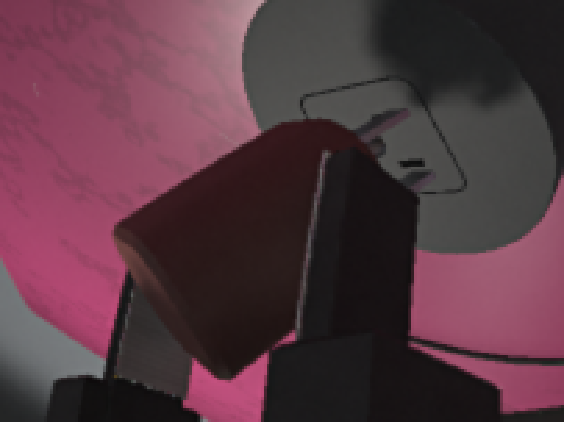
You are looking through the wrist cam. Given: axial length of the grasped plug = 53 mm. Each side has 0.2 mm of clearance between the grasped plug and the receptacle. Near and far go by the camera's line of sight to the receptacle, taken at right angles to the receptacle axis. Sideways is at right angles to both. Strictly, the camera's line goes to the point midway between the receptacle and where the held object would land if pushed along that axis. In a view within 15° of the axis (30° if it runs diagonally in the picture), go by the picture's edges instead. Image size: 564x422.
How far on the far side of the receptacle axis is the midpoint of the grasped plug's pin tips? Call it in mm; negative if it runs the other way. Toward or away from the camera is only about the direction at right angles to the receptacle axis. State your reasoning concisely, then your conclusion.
Tip at (397, 143), receptacle at (380, 143)
Gap along the axis ≈ 9.0 mm
Pushed straight in, it lands at (417, 115)
Its miss has a component of 44.6 px towards the camera
Scale that way ≈ 3.12 px/mm
Offset = 44.6 / 3.12 = 14.3 mm
Answer: -14.3
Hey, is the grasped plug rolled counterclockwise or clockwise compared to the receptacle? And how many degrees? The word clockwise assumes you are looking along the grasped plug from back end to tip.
4 degrees counterclockwise
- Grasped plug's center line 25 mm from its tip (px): (292, 211)
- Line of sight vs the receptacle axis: 52 degrees
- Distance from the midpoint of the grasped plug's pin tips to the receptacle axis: 14.5 mm
